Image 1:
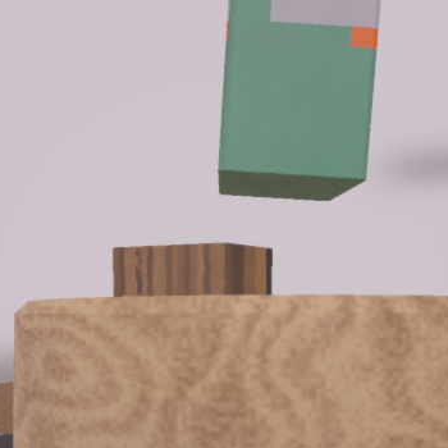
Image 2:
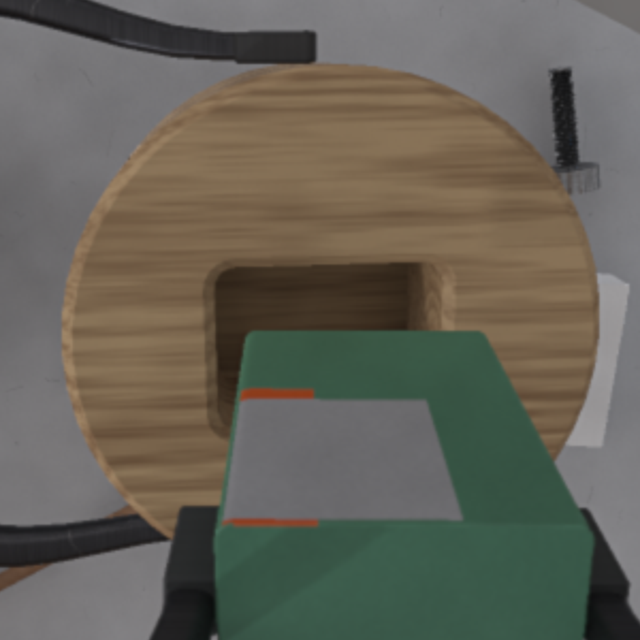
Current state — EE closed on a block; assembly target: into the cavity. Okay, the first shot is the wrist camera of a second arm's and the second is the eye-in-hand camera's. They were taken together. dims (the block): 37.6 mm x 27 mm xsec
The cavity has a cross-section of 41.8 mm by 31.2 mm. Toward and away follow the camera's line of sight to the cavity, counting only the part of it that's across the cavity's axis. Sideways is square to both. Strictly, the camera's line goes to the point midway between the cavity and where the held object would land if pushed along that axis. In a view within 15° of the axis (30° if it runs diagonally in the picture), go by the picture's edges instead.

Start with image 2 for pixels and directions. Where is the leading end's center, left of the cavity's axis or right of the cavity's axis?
Right
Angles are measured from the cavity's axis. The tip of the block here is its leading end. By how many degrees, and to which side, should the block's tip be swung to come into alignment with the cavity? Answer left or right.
6 degrees, left
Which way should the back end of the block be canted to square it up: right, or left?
It should be canted right.
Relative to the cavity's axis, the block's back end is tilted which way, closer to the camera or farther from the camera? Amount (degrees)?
1° farther
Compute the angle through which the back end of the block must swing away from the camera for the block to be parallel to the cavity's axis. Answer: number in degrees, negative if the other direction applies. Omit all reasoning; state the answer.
-1
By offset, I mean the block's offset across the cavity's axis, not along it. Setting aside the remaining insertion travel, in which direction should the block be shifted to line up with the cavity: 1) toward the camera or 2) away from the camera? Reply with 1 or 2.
1
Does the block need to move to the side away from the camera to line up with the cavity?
No
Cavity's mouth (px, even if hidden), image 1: [272, 302]
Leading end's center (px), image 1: [282, 188]
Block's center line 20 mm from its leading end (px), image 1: [288, 91]
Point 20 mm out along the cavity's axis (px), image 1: [271, 206]
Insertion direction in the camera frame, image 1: [0.00, 1.00, -0.01]
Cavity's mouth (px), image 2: [330, 350]
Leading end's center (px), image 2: [364, 409]
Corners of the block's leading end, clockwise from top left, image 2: [244, 329], [488, 330], [478, 486], [247, 484]
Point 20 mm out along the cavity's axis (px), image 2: [346, 387]
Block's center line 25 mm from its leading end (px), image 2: [376, 488]
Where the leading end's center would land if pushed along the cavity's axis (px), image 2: [343, 362]
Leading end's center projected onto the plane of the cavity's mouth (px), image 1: [282, 302]
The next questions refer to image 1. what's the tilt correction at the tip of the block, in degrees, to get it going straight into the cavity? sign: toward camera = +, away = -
+5°
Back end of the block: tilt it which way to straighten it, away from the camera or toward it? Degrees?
Away from the camera, 5°
